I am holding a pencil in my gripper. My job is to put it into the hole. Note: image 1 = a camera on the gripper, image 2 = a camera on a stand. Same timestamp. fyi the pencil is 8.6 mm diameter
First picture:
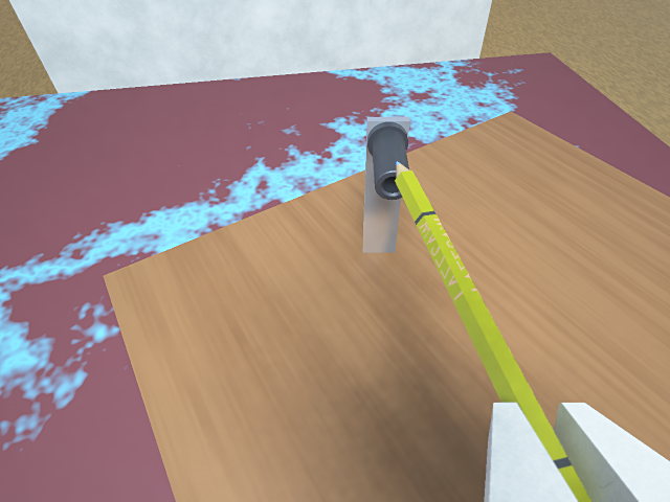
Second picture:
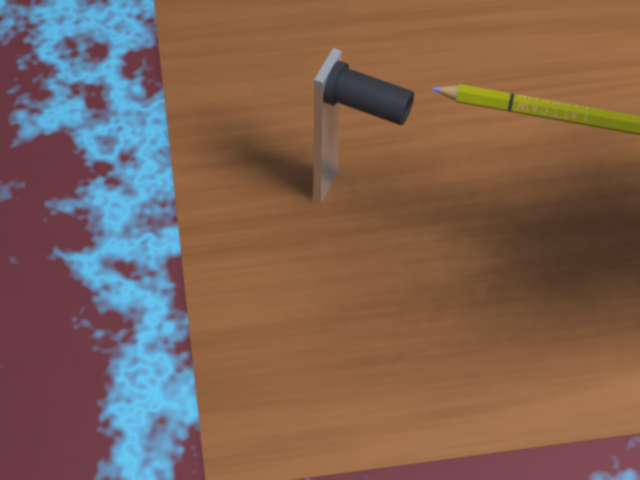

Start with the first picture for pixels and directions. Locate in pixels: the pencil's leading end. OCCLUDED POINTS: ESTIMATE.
(397, 162)
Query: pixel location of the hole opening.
(393, 186)
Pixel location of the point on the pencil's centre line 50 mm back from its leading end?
(444, 254)
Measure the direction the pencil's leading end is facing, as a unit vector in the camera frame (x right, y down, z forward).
[-0.21, -0.71, 0.67]
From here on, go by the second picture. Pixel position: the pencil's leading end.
(433, 88)
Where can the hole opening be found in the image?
(407, 108)
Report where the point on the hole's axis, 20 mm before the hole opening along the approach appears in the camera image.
(448, 123)
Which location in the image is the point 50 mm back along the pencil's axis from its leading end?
(545, 108)
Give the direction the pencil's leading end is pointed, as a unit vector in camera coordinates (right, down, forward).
[-0.98, -0.19, 0.10]
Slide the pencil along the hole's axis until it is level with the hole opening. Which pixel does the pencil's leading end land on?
(409, 80)
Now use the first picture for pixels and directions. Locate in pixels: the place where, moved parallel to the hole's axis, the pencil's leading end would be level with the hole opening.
(394, 146)
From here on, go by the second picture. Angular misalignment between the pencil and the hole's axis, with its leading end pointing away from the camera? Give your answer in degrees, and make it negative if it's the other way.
-7.9
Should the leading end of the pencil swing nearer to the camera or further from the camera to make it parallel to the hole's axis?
Further
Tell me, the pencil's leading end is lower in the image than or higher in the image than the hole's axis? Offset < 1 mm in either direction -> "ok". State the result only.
Higher
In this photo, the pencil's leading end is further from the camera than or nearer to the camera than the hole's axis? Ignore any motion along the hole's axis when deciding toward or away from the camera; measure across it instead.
Nearer
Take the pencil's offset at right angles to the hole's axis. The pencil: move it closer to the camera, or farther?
Farther
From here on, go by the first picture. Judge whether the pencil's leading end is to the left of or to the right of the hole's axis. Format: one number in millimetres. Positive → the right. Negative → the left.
3
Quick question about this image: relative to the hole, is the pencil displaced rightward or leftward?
It's displaced rightward.
